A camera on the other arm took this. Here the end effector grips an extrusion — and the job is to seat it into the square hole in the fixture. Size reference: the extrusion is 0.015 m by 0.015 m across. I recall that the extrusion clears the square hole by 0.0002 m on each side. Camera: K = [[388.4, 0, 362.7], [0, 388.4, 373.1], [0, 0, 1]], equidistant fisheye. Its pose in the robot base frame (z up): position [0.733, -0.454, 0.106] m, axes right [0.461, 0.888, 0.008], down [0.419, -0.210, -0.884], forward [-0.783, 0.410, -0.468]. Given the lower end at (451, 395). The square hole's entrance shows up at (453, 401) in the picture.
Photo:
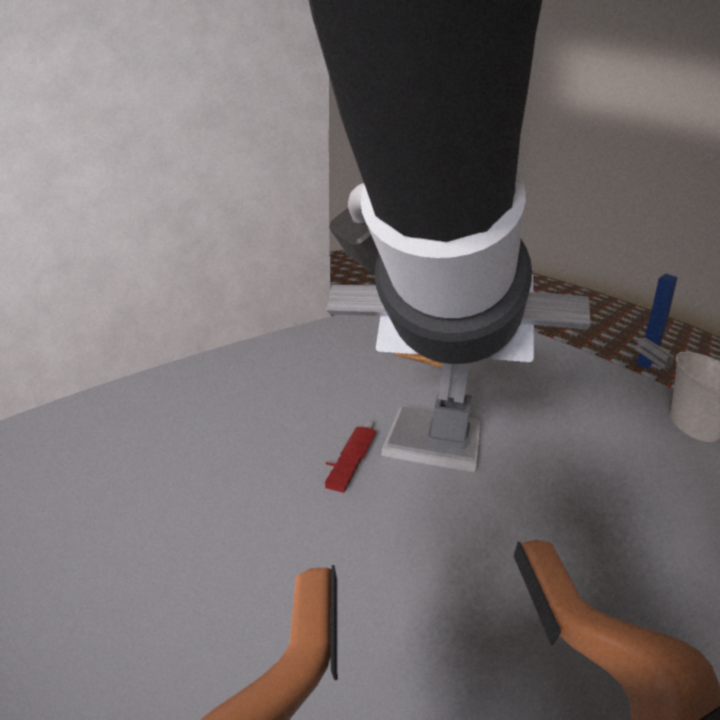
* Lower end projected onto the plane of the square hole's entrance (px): (450, 404)
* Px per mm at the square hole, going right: 1.6

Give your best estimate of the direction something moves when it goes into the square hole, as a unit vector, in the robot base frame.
[0.00, 0.00, -1.00]
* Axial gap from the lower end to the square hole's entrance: 6.6 mm

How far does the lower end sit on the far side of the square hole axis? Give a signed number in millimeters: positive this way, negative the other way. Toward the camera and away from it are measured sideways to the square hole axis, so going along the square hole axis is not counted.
-3.9

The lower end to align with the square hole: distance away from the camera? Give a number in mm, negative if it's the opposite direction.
3.9
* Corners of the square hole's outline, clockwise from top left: (443, 393), (466, 397), (465, 409), (439, 405)

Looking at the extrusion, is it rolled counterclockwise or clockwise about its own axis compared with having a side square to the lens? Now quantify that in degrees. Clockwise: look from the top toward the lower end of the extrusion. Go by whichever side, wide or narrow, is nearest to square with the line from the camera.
1° clockwise
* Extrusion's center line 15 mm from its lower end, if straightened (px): (454, 372)

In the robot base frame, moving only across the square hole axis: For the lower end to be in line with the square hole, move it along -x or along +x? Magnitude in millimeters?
1.6 mm -x
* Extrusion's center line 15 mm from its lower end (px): (455, 372)

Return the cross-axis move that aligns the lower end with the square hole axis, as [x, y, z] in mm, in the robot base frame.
[-1.6, 4.0, 0.0]
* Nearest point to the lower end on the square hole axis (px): (455, 392)

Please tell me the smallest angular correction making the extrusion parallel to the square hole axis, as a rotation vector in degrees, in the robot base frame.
[2, 1, 0]
